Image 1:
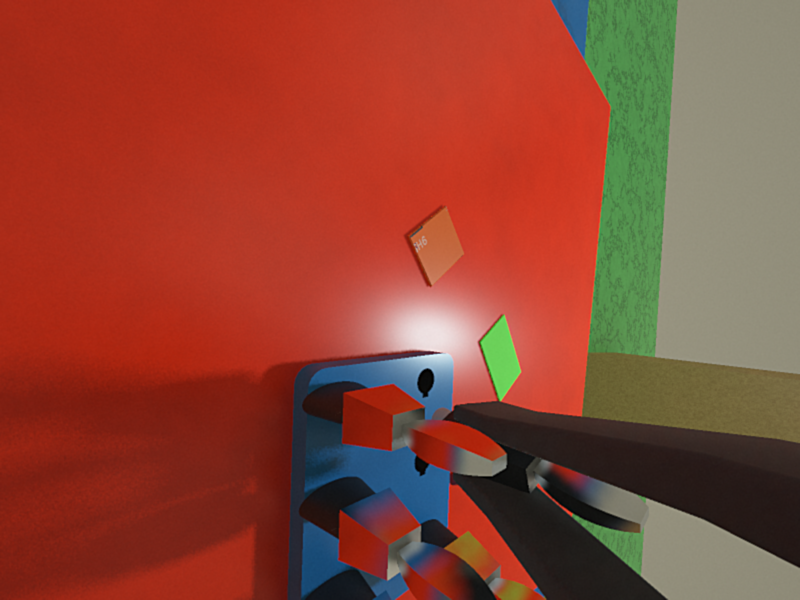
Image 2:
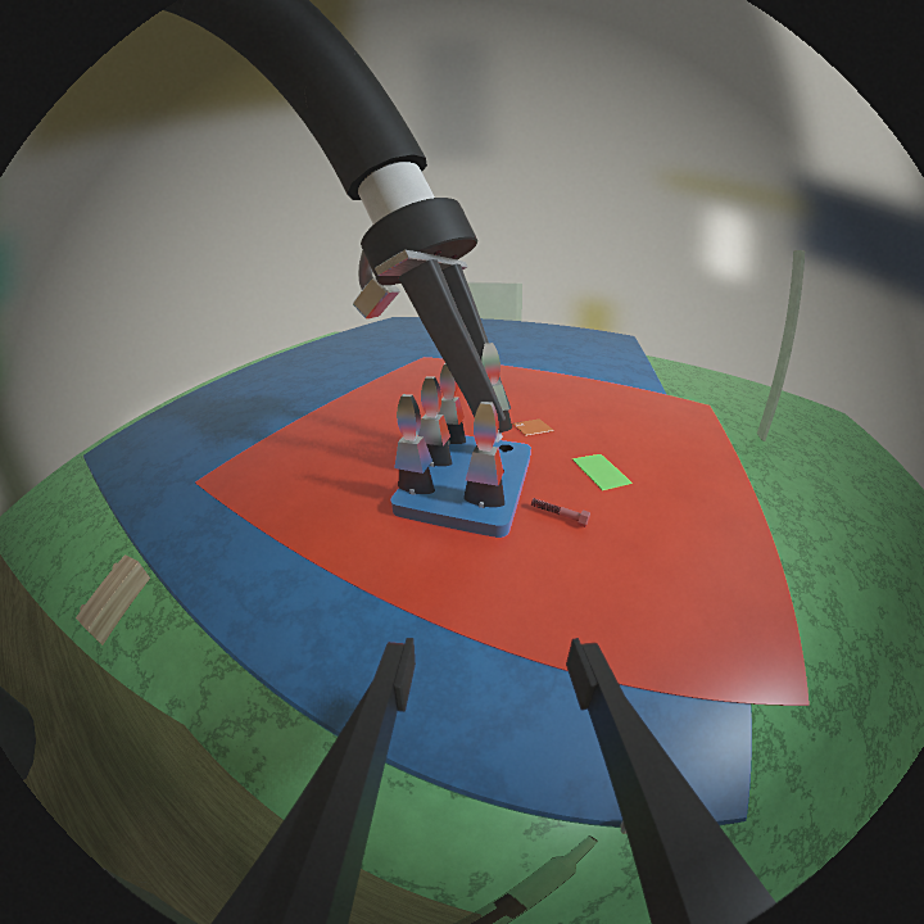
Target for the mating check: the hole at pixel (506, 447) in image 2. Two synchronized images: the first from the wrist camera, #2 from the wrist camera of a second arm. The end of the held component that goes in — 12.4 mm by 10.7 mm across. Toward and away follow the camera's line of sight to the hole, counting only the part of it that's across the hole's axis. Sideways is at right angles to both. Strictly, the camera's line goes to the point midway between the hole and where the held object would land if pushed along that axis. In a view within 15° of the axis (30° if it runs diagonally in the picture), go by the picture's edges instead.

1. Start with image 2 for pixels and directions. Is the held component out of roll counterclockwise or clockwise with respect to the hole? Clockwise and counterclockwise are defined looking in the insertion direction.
Counterclockwise
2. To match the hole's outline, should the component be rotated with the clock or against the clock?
with
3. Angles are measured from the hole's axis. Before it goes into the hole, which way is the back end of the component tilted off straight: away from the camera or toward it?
The back end is tilted 3° toward the camera.
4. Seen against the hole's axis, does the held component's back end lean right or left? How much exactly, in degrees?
Left, 5°
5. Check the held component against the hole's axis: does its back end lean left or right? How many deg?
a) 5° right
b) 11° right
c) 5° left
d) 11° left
c
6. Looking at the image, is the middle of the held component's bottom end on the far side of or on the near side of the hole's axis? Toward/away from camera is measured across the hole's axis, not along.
Near side
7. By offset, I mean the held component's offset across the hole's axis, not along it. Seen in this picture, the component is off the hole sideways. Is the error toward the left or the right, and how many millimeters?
Toward the left, 9.1 mm
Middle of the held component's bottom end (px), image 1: (439, 419)
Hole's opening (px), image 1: (426, 381)
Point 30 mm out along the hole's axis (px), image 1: (479, 394)
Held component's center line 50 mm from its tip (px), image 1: (548, 472)
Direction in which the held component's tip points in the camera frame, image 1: [-0.64, -0.10, 0.77]
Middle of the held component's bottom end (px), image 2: (495, 438)
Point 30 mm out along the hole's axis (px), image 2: (507, 415)
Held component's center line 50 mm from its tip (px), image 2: (491, 379)
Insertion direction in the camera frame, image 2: [0.02, 0.85, 0.53]
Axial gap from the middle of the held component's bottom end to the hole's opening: 14.8 mm
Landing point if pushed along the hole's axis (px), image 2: (494, 454)
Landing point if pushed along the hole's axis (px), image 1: (414, 410)
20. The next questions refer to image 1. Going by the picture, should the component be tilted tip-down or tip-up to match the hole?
tip-down
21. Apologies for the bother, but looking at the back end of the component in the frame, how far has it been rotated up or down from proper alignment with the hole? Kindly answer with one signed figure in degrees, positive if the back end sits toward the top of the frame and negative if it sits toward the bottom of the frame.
-5°
